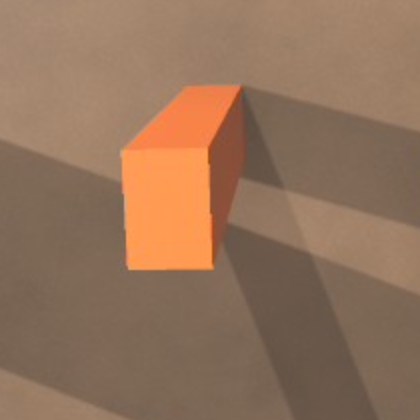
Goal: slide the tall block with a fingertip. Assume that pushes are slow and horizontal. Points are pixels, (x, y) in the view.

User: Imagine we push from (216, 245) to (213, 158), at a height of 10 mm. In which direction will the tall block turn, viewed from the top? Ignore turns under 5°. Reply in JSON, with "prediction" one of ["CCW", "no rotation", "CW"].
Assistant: {"prediction": "no rotation"}
